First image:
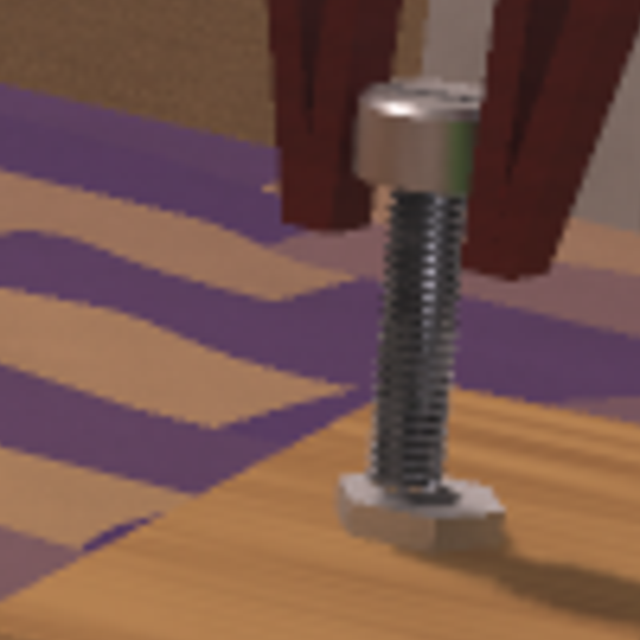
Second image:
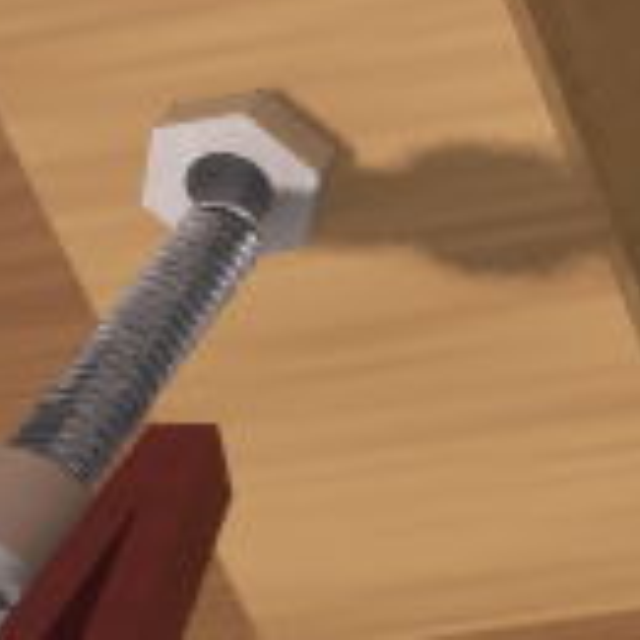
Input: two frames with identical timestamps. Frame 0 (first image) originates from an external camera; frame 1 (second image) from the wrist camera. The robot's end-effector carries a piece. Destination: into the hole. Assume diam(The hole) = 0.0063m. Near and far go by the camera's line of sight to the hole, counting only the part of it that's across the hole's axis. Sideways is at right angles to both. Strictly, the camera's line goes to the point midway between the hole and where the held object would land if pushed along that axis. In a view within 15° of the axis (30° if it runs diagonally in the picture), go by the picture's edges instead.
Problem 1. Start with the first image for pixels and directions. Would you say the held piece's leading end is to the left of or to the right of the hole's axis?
Left
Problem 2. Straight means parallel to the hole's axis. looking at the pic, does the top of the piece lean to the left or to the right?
left
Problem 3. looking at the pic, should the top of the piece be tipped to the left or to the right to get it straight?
right
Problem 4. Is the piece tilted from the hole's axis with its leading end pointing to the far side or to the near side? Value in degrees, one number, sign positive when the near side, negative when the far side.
-1
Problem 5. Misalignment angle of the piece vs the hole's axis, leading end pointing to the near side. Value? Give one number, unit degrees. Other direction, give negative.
-1
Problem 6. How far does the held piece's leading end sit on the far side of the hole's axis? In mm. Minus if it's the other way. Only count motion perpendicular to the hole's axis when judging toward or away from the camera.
-2.2
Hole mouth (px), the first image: (421, 493)
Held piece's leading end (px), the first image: (404, 481)
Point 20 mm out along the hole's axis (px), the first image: (452, 233)
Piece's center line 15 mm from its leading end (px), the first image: (421, 286)
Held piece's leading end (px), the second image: (225, 232)
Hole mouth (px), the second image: (229, 189)
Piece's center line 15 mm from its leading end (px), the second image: (96, 404)
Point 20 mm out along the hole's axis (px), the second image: (56, 410)
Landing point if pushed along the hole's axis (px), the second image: (235, 219)
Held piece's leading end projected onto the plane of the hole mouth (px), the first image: (402, 499)
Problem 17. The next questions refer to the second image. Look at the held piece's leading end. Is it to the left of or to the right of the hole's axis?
Right
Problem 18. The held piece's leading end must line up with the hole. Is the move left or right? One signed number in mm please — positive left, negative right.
1.6
